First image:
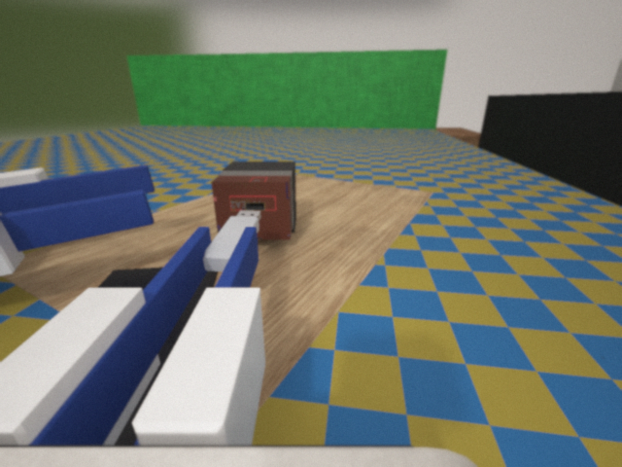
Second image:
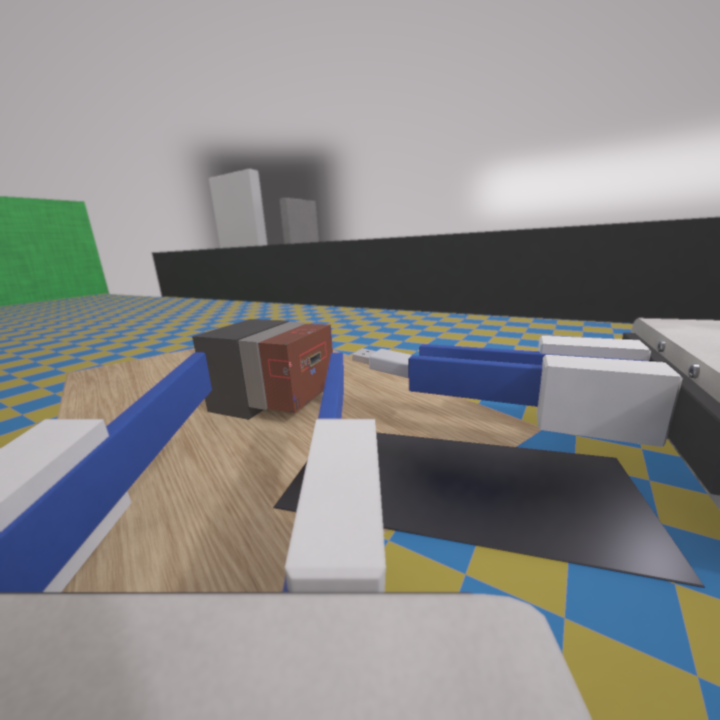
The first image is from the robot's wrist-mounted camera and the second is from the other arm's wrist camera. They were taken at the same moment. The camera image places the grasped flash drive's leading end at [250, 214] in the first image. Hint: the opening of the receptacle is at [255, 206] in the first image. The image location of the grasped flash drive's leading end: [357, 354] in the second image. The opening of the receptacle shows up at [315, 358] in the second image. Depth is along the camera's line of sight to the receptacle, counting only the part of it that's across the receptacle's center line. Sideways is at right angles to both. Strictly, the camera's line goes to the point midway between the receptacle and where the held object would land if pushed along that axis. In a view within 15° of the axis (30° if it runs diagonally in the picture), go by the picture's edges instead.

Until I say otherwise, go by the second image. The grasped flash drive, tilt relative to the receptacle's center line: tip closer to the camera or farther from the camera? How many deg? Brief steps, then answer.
Tip at [357, 354]
30 mm back along its center line: [404, 365]
If it were straight, that would be at [406, 358]
The difference has a component of 0.9 px closer to the camera
At about 0.49 px/mm, that's 0.9 / 0.49 = 1.8 mm
Its tail end leans asin(1.8 / 30) = 3° that way, so its tip points farther from the camera
Answer: farther, 3°
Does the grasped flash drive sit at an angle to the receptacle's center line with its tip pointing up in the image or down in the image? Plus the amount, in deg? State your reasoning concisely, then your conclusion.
Tip at [357, 354]
30 mm back along its center line: [404, 365]
If it were straight, that would be at [406, 358]
The difference has a component of 6.7 px down in the image
At about 1.79 px/mm, that's 6.7 / 1.79 = 3.7 mm
Its tail end leans asin(3.7 / 30) = 7° that way, so its tip points up in the image
Answer: up, 7°
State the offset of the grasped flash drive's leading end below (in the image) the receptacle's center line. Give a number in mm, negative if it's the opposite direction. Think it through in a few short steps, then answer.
Tip at [357, 354], receptacle at [315, 358]
Gap along the axis ≈ 27.7 mm
Pushed straight in, it lands at [316, 351]
Its miss has a component of 7.8 px up in the image
Scale that way ≈ 1.6 px/mm
Offset = 7.8 / 1.6 = 4.9 mm
Answer: -4.9
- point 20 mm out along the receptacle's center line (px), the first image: [250, 216]
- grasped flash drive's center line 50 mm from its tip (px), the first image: [221, 260]
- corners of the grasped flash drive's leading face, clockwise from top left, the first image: [240, 210], [260, 210], [261, 217], [241, 217]
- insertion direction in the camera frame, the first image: [0.00, -0.39, 0.92]
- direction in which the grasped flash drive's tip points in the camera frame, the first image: [0.10, -0.48, 0.87]
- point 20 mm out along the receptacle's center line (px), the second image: [344, 361]
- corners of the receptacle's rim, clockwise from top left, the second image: [309, 358], [320, 352], [320, 359], [310, 365]
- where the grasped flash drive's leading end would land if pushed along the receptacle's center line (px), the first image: [258, 200]
